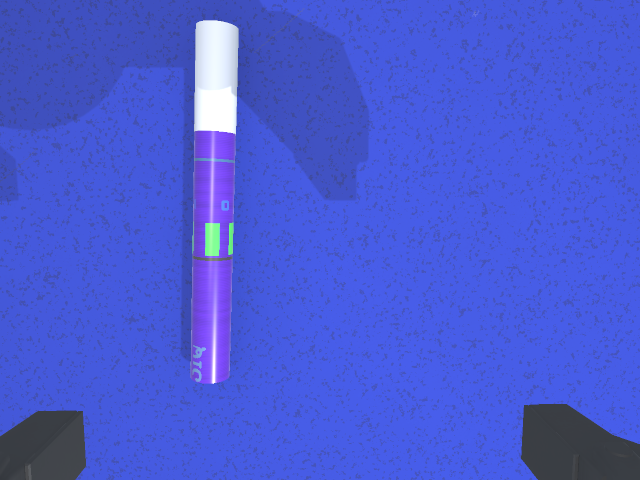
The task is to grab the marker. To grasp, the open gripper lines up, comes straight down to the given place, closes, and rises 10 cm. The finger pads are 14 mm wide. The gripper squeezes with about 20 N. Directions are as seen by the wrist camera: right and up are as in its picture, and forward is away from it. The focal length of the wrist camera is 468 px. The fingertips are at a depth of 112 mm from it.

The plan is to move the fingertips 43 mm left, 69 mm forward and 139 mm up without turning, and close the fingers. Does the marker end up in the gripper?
No
